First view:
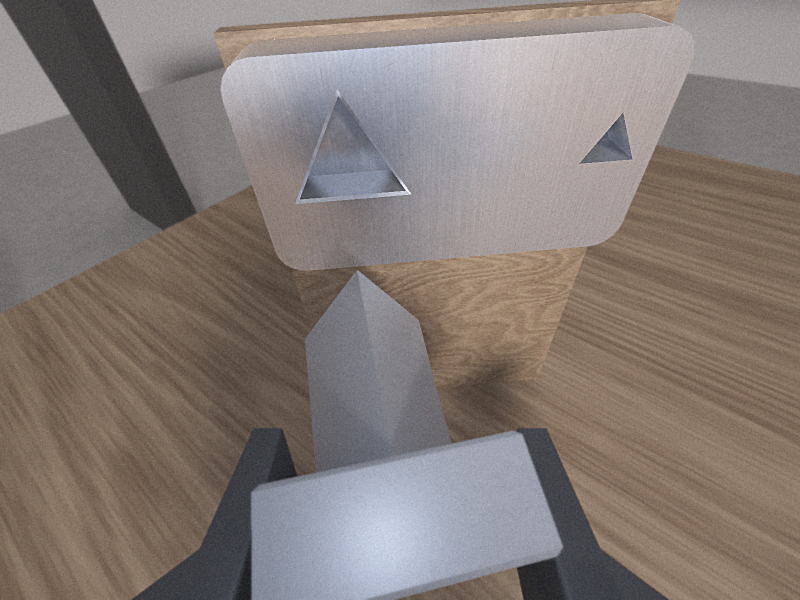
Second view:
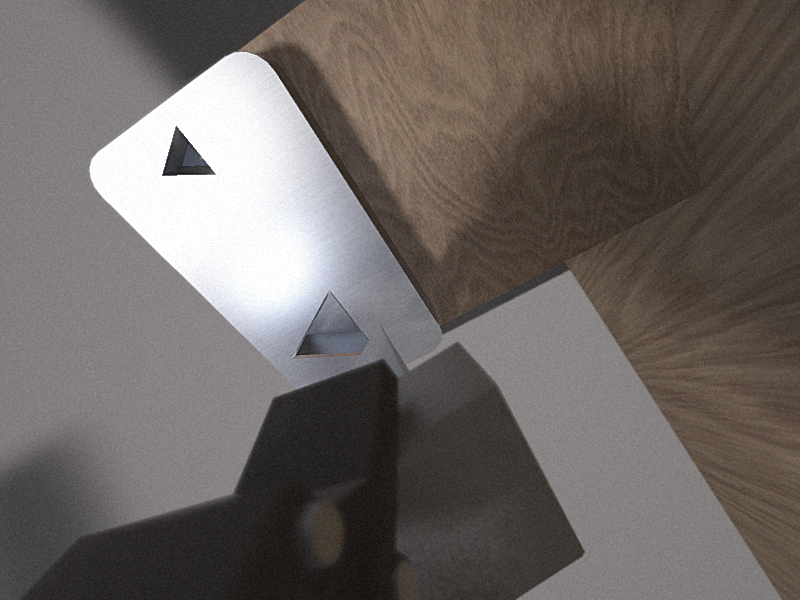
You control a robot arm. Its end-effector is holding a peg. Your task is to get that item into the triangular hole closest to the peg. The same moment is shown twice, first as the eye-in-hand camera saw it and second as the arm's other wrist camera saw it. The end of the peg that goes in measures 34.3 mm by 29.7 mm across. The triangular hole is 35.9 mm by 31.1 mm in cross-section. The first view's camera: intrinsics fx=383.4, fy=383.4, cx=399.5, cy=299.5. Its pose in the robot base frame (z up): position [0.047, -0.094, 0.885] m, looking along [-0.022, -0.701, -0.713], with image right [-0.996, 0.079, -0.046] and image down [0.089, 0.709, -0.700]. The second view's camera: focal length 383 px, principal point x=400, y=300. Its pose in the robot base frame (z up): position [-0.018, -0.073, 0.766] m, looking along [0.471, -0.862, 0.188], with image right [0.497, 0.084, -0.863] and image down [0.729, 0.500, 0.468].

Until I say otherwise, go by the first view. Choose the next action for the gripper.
Tilt the peg's tail end 8° left and 12° closer to the camera, pivoting on its leading end. Turn it 3° counterclockwise, as seen from its tail end. Move the peg 4.0 mm left and 21.2 mm closer to the camera. Then push it straight in.
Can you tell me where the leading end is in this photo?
x=361, y=312
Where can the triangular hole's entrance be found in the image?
x=348, y=167
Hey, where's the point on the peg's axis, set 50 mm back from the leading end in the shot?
x=397, y=514
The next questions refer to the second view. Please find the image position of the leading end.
x=379, y=380
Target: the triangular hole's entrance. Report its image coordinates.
x=334, y=335
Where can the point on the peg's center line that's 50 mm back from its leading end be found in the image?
x=420, y=501
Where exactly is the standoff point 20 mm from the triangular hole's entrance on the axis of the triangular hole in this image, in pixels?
x=330, y=365
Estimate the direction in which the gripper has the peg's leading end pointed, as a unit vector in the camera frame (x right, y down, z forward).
[-0.22, -0.29, 0.93]
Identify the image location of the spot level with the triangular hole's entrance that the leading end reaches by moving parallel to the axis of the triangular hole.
x=375, y=310
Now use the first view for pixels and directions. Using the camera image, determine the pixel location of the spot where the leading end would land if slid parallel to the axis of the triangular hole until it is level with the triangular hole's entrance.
x=360, y=224
